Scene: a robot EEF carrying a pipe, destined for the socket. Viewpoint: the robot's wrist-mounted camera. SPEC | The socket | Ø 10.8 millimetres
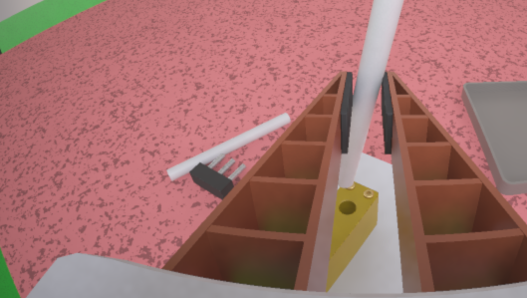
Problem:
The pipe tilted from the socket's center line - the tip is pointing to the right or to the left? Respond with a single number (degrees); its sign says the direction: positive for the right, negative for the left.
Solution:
-10

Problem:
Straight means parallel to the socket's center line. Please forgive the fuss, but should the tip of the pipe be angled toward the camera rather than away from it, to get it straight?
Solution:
Yes

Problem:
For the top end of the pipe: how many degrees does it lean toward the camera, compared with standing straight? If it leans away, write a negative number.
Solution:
+6°

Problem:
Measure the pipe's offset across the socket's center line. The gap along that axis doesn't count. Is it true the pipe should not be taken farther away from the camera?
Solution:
No

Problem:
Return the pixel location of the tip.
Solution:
(344, 180)

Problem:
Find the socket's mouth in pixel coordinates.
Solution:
(347, 207)

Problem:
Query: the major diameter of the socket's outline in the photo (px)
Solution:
18

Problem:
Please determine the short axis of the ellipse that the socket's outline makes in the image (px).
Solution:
14

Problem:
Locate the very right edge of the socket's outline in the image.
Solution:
(356, 206)

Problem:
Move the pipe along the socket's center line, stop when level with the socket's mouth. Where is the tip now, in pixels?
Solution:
(345, 213)

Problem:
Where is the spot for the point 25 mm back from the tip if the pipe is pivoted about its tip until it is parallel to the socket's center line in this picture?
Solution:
(342, 147)
